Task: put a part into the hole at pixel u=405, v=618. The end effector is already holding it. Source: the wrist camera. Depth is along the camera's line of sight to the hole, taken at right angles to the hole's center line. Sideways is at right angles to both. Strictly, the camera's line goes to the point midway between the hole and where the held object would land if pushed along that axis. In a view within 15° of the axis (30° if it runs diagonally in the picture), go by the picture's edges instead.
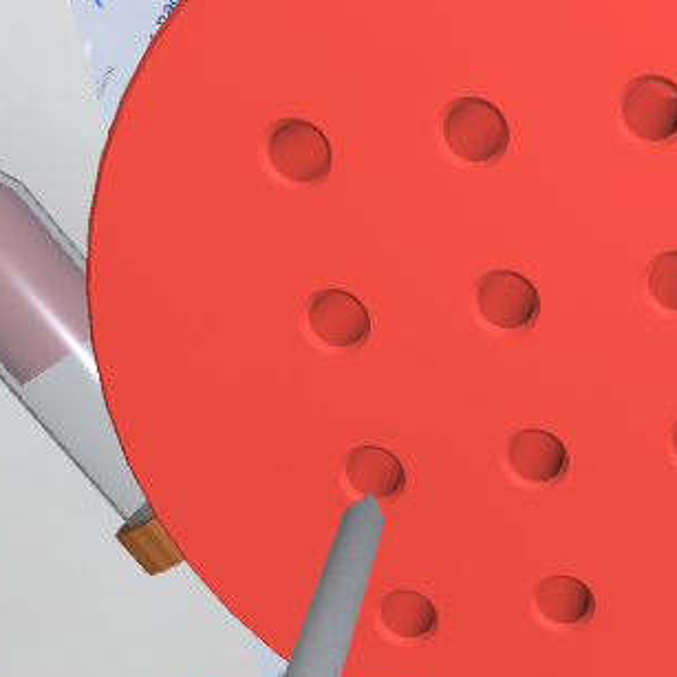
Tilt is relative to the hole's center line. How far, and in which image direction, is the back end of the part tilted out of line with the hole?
6.5° to the right

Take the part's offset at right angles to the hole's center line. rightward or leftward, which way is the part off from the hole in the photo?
leftward

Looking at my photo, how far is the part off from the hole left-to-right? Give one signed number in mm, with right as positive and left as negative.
-9.9 mm

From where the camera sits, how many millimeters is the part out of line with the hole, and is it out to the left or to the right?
9.9 mm, to the left

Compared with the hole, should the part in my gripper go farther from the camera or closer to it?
It should go farther from the camera.

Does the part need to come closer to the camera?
No.

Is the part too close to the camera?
Yes.

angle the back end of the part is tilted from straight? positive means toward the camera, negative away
+9.2°
